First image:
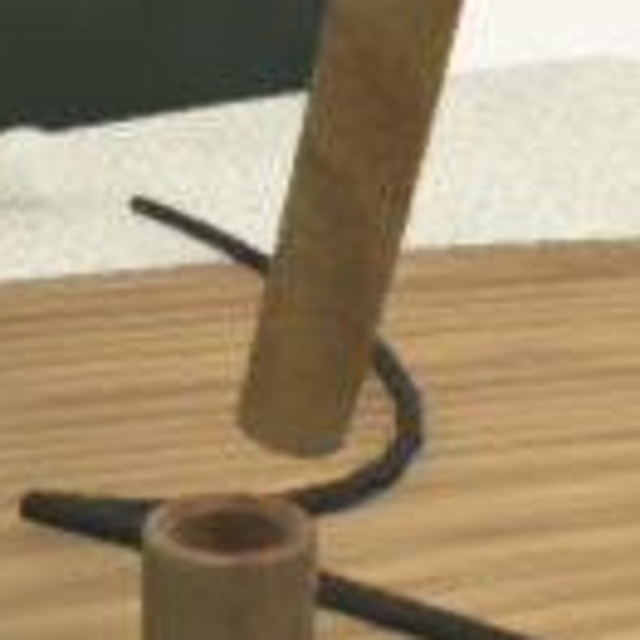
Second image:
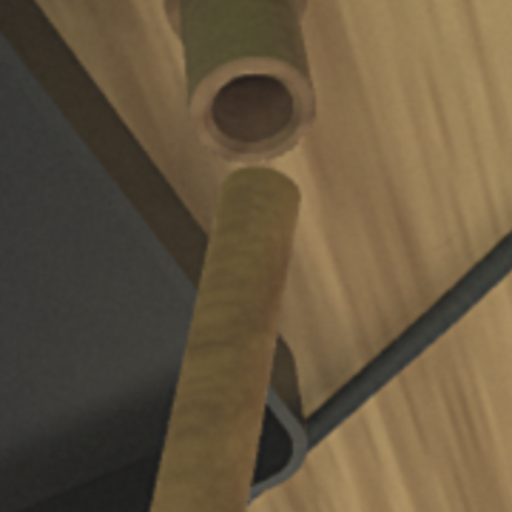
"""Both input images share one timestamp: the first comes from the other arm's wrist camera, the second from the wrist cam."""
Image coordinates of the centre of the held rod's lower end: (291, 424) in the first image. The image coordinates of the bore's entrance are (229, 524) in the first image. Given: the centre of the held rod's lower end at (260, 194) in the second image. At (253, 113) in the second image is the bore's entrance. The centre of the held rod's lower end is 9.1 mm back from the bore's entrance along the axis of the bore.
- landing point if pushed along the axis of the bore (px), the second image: (254, 148)
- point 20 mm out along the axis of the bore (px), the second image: (268, 217)
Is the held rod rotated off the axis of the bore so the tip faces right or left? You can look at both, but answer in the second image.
right
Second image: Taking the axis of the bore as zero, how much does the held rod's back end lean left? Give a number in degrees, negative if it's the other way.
+15
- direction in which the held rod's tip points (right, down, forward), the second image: [0.19, -0.81, 0.55]
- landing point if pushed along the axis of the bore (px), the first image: (289, 524)
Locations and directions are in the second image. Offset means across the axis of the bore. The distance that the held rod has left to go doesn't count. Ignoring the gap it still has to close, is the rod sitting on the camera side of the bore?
No
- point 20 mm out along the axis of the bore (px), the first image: (229, 298)
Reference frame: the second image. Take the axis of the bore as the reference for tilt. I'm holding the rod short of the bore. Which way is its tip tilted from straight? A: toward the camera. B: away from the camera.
A
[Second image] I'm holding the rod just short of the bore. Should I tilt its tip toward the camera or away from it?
Away from the camera.
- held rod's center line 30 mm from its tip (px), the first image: (373, 98)
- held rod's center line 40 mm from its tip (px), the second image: (203, 485)
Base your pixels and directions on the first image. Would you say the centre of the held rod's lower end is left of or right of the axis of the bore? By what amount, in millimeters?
right, 5.1 mm
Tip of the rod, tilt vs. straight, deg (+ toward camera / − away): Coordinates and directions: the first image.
-13°
